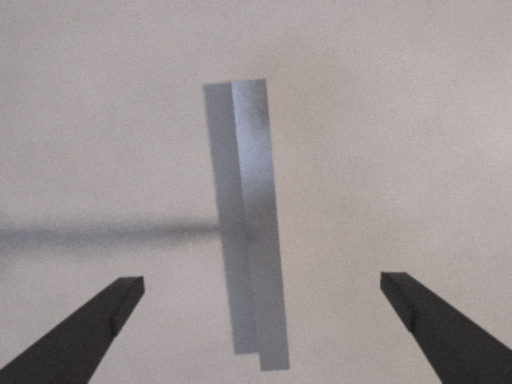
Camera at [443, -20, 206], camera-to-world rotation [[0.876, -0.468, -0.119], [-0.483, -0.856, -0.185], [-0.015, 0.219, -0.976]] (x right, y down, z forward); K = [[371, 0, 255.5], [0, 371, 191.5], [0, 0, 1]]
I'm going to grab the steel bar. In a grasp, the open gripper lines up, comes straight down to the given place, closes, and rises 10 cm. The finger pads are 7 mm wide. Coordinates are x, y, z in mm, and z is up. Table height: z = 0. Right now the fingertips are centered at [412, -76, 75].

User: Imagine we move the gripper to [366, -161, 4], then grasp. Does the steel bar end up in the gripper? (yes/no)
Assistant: no

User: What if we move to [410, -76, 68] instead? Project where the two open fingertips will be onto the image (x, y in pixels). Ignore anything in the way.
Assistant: [145, 278] and [369, 274]

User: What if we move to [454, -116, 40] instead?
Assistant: [285, 279] and [473, 275]
